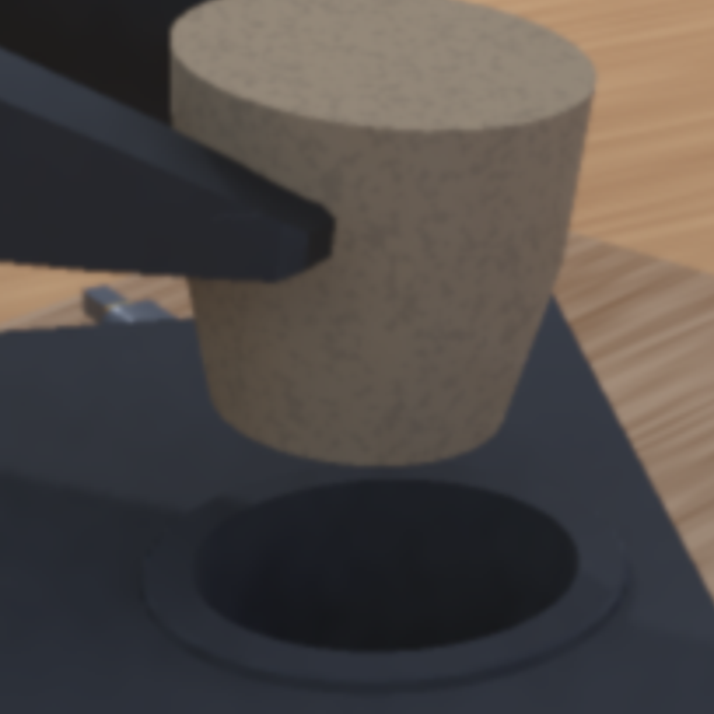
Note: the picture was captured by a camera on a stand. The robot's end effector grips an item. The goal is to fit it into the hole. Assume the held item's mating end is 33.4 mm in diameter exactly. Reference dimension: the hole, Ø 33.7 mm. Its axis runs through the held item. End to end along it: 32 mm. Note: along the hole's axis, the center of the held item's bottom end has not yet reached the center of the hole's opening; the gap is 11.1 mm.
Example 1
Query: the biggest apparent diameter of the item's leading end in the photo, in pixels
293 px
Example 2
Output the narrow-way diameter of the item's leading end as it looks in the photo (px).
125 px
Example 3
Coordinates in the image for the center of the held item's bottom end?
(358, 399)
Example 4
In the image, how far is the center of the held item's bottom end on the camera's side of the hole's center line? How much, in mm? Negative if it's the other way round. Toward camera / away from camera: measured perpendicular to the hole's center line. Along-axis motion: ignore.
-9.9
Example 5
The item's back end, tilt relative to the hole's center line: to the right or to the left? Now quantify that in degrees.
right, 6°
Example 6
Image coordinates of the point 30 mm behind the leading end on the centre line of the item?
(384, 75)
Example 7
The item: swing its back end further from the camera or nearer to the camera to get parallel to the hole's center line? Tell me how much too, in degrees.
further, 2°
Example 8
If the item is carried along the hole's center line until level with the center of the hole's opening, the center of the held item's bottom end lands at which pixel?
(361, 512)
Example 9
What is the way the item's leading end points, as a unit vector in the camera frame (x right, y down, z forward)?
[-0.13, 0.88, 0.47]
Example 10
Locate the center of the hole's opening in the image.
(386, 560)
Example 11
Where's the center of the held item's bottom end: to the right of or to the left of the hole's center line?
left
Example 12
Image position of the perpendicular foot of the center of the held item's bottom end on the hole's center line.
(382, 444)
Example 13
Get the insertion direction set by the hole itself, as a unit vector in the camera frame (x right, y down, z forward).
[-0.02, 0.89, 0.45]
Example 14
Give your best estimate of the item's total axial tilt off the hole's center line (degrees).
6°
